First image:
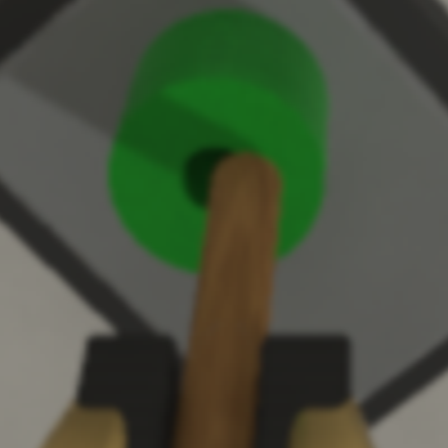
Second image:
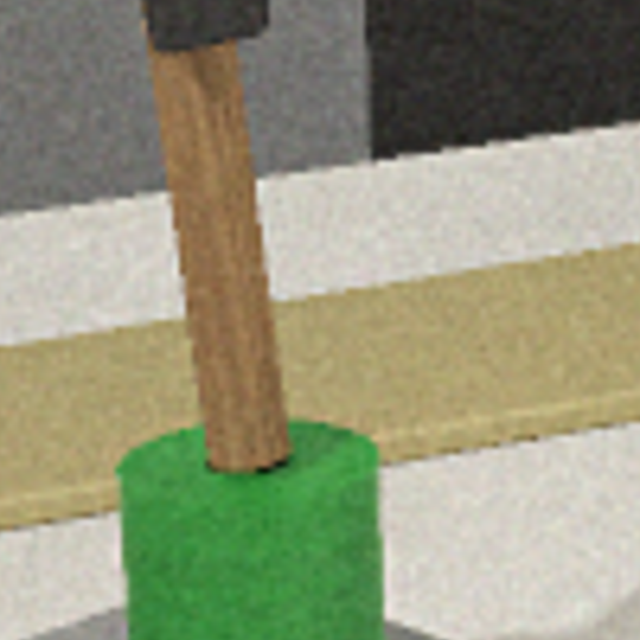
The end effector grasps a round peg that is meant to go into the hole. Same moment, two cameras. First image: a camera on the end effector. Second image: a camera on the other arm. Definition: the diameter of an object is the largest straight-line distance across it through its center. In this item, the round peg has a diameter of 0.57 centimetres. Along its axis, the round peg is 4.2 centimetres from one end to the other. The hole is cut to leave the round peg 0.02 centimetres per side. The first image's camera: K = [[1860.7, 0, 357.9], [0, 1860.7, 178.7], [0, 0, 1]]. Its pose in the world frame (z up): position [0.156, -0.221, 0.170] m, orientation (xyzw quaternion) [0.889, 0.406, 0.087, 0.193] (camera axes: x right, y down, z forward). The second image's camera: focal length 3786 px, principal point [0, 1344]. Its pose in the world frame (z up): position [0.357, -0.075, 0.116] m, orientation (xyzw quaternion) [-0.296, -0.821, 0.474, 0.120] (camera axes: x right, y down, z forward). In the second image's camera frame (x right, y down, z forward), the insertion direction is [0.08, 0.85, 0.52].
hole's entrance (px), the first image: [216, 179]
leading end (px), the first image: [247, 183]
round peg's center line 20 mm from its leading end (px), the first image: [231, 318]
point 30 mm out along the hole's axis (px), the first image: [185, 361]
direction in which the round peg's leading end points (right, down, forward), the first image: [0.01, -0.49, 0.87]
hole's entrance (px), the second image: [247, 461]
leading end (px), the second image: [249, 456]
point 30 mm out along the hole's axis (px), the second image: [224, 12]
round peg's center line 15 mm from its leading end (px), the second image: [218, 237]
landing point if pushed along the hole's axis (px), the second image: [250, 474]
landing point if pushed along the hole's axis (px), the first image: [248, 176]
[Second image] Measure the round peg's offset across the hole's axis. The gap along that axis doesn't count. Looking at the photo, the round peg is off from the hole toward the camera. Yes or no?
Yes
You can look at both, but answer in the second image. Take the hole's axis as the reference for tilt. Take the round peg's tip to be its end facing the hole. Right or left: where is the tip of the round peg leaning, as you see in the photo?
right
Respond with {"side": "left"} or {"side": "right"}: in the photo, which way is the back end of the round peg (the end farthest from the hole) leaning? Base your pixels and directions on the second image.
{"side": "left"}
